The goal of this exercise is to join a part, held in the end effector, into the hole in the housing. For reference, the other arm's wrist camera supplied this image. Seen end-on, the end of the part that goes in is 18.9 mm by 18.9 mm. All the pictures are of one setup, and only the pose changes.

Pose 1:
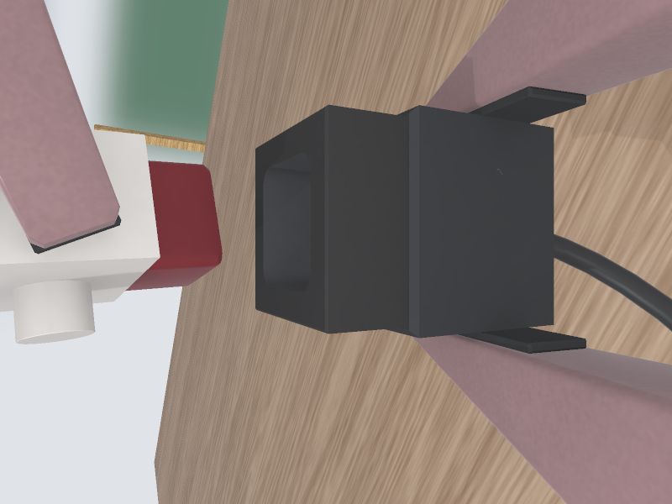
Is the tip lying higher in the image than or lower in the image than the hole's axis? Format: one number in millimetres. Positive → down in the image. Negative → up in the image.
+0.9
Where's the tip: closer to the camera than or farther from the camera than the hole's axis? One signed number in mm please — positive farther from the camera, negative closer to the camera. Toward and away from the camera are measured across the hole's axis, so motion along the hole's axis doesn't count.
+17.0
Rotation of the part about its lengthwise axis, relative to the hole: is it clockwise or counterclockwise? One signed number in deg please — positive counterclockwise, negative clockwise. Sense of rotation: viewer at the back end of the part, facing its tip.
+16
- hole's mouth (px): [284, 224]
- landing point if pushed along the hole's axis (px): [252, 229]

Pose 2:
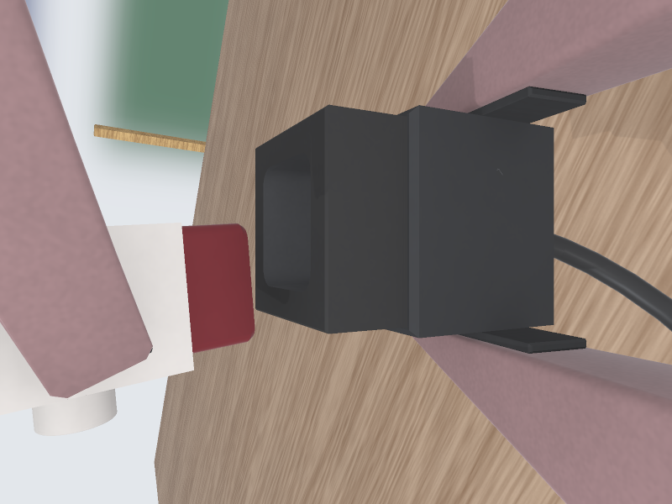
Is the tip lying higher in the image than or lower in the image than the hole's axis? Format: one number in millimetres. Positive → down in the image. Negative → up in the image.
+9.4
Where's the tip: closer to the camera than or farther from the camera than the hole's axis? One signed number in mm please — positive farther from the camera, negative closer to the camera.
+6.2
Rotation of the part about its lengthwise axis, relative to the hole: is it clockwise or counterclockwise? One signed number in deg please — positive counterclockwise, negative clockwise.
0
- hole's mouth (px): [284, 224]
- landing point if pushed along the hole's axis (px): [271, 279]

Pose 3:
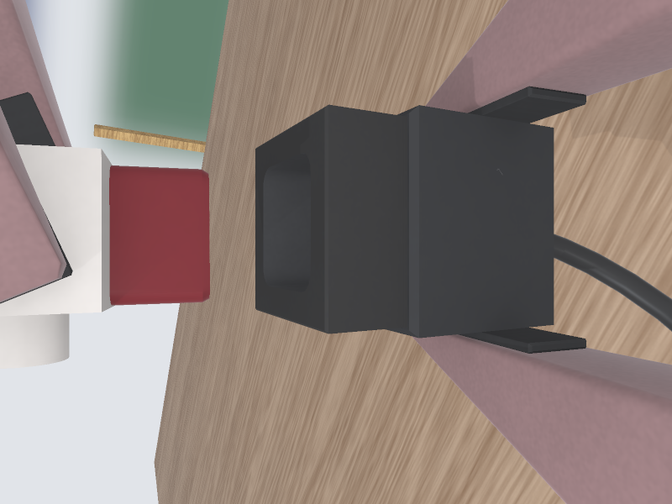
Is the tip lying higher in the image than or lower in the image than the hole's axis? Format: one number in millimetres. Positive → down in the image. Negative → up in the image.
+2.5
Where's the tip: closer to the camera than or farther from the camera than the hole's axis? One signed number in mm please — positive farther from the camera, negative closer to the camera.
+0.4
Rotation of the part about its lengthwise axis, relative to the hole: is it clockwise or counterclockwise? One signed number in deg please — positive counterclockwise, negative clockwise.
+2
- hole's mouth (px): [284, 224]
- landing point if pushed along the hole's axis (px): [283, 239]

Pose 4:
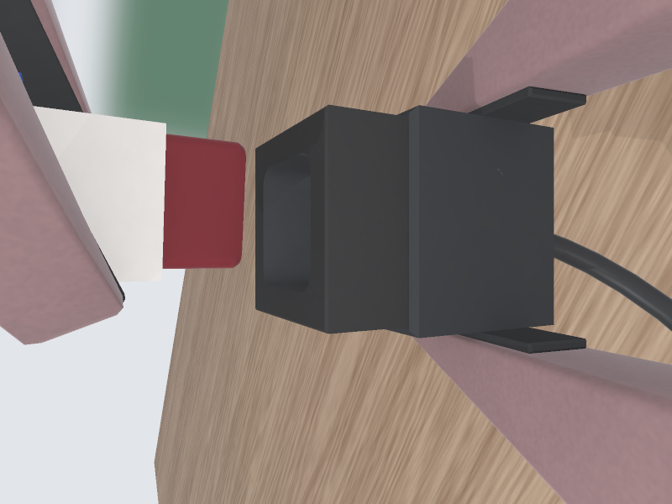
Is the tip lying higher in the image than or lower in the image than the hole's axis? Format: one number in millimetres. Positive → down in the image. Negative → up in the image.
-3.0
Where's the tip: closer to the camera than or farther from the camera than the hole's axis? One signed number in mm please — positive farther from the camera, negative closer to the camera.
+3.0
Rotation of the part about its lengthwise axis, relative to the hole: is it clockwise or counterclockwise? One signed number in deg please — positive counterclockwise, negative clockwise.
-6
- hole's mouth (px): [284, 224]
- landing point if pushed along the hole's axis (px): [278, 207]

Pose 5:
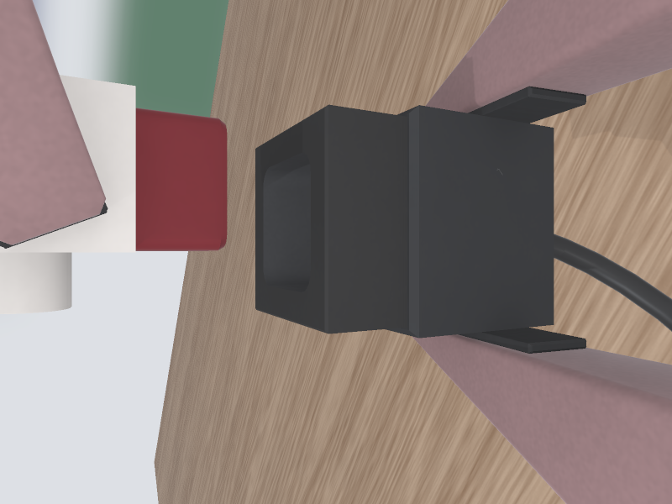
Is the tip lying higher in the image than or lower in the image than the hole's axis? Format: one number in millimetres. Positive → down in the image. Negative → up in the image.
-5.0
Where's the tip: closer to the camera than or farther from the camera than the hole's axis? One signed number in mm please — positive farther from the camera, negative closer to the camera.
+0.8
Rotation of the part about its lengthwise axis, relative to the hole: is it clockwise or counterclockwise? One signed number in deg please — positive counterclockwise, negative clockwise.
0
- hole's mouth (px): [284, 224]
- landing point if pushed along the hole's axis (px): [283, 194]

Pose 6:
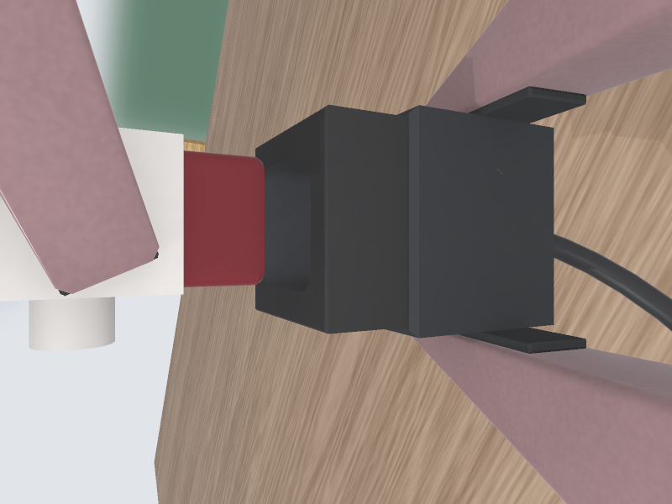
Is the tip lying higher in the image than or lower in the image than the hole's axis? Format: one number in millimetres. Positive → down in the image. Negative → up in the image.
0.0
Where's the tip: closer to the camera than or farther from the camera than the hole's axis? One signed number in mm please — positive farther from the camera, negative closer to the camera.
0.0
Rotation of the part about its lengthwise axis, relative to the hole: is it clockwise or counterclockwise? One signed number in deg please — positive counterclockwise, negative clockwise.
0
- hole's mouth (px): [284, 224]
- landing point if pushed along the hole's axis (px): [284, 224]

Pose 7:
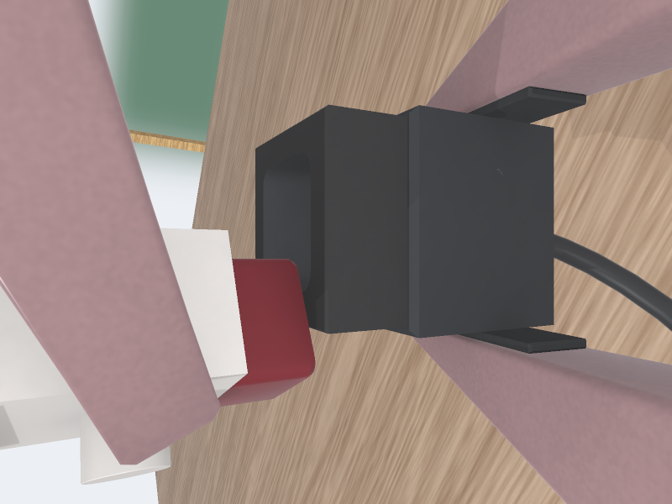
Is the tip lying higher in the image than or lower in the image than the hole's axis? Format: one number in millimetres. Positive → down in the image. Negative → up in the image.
+17.5
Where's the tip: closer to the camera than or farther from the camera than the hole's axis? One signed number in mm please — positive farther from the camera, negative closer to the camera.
-0.5
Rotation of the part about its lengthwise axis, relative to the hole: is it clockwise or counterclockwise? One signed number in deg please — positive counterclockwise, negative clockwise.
+26
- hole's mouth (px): [284, 224]
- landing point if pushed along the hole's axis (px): [287, 330]

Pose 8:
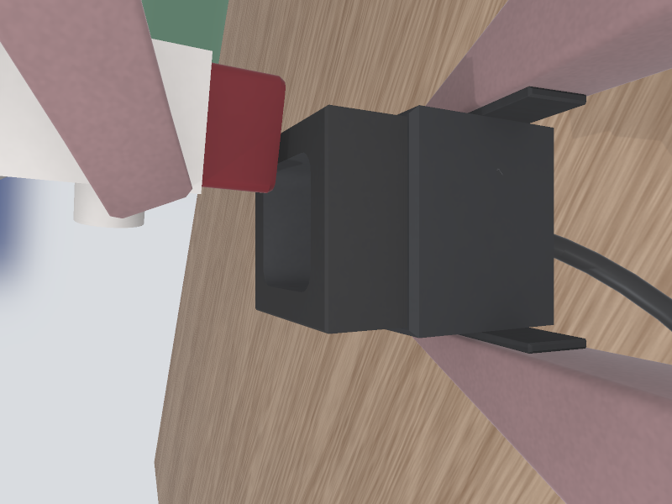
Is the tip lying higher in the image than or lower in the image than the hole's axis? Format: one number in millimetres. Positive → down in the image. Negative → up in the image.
-14.9
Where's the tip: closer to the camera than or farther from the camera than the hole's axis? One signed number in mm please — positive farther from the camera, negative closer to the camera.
+8.6
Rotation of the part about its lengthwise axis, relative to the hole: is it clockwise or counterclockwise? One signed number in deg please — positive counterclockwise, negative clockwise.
-13
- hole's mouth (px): [284, 224]
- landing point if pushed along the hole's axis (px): [271, 136]
